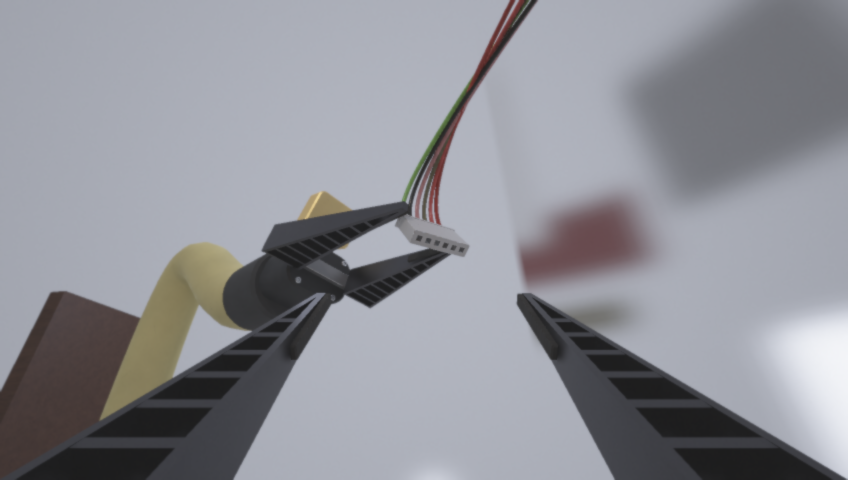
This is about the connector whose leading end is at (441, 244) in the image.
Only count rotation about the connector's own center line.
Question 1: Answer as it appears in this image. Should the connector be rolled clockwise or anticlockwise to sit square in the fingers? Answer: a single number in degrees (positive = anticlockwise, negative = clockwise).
-19
